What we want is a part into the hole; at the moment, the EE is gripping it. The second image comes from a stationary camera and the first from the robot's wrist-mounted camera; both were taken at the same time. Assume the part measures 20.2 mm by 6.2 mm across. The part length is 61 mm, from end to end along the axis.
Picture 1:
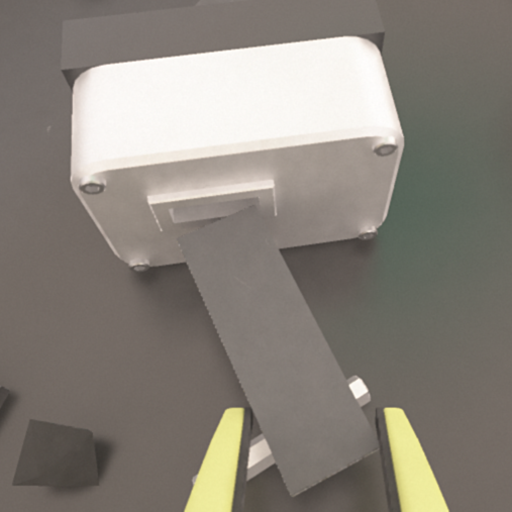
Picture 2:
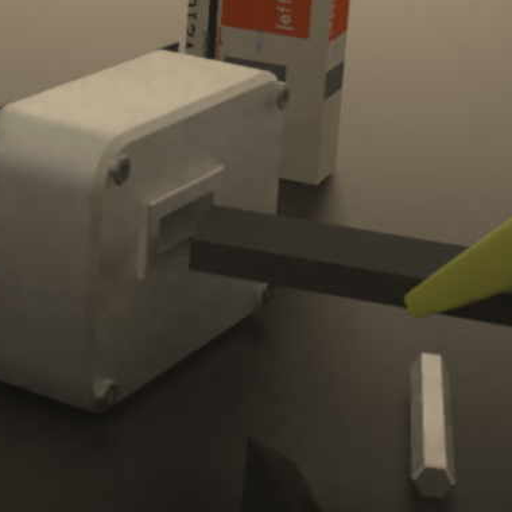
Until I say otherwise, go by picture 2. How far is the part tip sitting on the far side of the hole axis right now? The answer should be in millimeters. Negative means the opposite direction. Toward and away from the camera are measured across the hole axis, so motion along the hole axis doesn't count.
1

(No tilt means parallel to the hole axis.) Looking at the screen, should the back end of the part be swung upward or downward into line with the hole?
downward

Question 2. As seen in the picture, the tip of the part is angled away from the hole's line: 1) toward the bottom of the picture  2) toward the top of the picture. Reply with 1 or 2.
1

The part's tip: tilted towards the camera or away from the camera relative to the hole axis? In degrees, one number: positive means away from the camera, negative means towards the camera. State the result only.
-17

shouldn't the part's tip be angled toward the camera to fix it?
no
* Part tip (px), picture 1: (217, 226)
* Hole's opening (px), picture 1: (215, 210)
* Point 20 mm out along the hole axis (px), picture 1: (223, 287)
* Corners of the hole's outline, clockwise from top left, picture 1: (168, 209), (258, 196), (260, 211), (173, 223)
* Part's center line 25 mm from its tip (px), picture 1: (261, 316)
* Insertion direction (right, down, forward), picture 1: [-0.15, -0.87, 0.47]
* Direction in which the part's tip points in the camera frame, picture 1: [-0.45, -0.80, 0.40]
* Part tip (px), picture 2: (200, 236)
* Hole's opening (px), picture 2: (186, 221)
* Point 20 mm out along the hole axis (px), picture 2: (279, 246)
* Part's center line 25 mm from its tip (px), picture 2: (329, 258)
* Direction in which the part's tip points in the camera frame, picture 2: [-0.96, -0.13, 0.25]
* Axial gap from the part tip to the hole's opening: 3 mm
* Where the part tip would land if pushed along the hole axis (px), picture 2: (185, 232)
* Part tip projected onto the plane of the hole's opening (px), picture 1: (216, 214)

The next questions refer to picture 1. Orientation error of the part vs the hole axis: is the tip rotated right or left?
Left

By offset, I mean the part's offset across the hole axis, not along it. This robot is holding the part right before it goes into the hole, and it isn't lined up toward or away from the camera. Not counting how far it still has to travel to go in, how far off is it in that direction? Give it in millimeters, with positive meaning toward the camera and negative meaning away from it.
-2 mm

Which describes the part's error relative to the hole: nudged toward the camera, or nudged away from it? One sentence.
It's nudged away from the camera.
